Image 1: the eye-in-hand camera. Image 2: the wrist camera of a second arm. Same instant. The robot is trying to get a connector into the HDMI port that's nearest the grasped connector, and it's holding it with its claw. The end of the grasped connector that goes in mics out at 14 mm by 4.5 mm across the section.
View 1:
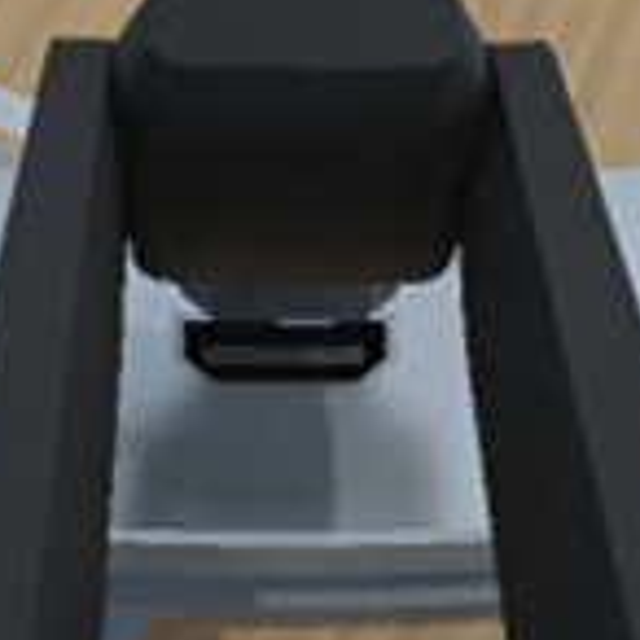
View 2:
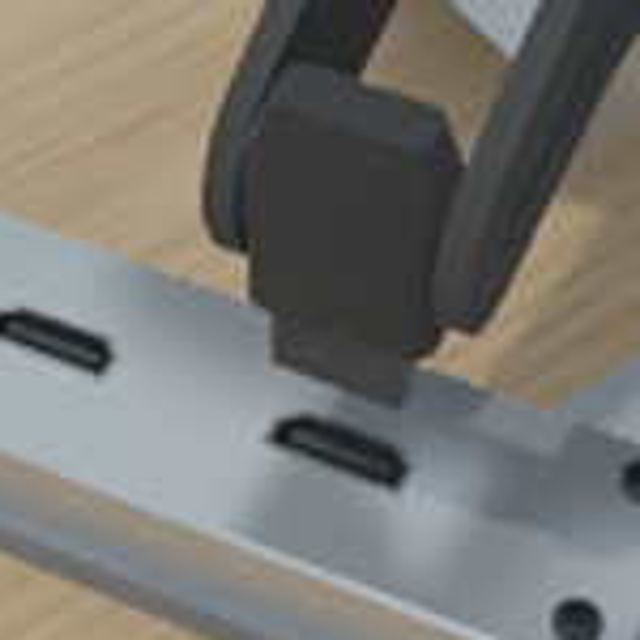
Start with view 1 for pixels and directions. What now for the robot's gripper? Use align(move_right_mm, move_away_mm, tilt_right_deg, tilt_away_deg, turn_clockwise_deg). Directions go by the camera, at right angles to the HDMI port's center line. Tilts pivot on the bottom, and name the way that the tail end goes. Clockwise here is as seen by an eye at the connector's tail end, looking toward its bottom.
align(0.0, 0.0, 0, 0, 0)
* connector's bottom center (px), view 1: (288, 290)
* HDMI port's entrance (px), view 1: (284, 352)
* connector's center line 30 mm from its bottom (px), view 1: (302, 62)
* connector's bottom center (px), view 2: (344, 373)
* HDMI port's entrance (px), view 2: (341, 448)
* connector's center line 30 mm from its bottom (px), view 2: (356, 145)
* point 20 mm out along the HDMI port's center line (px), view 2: (347, 316)
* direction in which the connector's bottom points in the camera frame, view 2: [0.01, 0.60, 0.80]
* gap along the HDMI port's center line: 1.17 cm
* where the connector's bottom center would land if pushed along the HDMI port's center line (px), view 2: (341, 448)
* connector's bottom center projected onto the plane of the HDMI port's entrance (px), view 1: (284, 352)
